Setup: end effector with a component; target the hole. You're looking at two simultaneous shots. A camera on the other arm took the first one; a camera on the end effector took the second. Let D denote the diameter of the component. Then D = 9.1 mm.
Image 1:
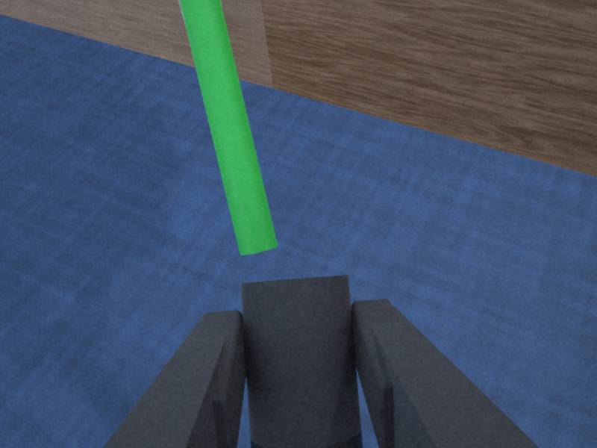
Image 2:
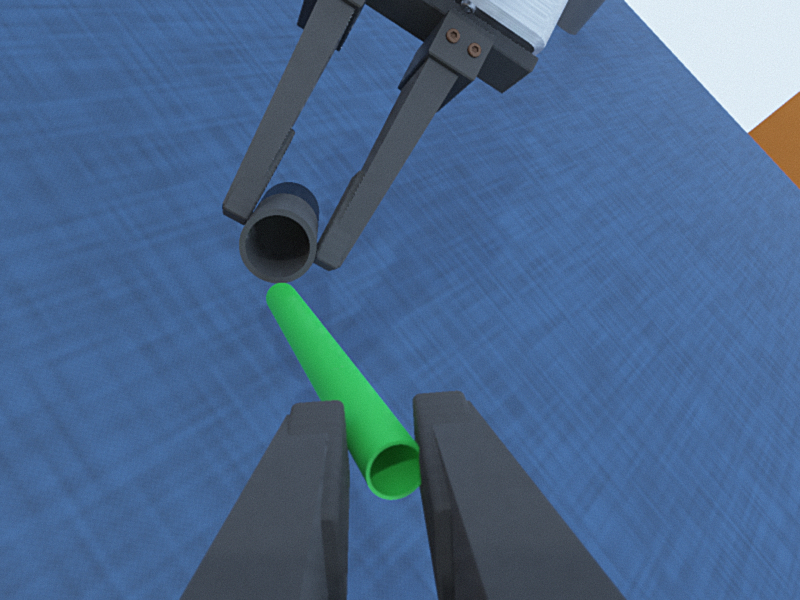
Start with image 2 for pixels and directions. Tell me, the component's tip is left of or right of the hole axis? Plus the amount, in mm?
5.0 mm right
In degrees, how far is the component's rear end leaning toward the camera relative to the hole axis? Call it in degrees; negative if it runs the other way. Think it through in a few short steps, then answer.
Leading end at [281, 297]
50 mm back along its center line: [314, 347]
If it were straight, that would be at [266, 363]
The difference has a component of 25.7 px toward the camera
At about 4.18 px/mm, that's 25.7 / 4.18 = 6.1 mm
Its rear end leans asin(6.1 / 50) = 7° that way, so its leading end points away from the camera
So: 7
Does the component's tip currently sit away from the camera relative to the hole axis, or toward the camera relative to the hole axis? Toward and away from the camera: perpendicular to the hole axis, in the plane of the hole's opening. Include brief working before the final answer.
Image 2: leading end at [281, 297], hole at [277, 246]
Image 1: leading end at [259, 250], hole at [294, 278]
Let g be the gap along the axis, d the offset away from image 2's camera, and s the offset to the right in image 2
s ≈ 5.0 mm
In image 2 it looks 13.9 mm out along the axis: 0.23 g + 0.97 d - 0.05 s = 13.9
In image 1 it looks 7.3 mm out along the axis: 1.0 g = 7.3
Solving: g = 7.3 mm, d = 12.9 mm
So: Away
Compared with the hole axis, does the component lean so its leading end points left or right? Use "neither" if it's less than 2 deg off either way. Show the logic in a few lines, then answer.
Leading end at [281, 297]
50 mm back along its center line: [314, 347]
If it were straight, that would be at [266, 363]
The difference has a component of 41.9 px right
At about 4.51 px/mm, that's 41.9 / 4.51 = 9.3 mm
Its rear end leans asin(9.3 / 50) = 11° that way, so its leading end points left
So: Left
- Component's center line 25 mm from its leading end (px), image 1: [234, 146]
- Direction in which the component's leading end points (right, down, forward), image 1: [0.22, 0.97, 0.06]
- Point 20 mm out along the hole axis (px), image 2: [272, 263]
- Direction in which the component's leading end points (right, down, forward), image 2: [-0.31, -0.22, 0.92]
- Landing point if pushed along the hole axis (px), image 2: [283, 291]
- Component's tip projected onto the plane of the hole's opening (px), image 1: [261, 281]
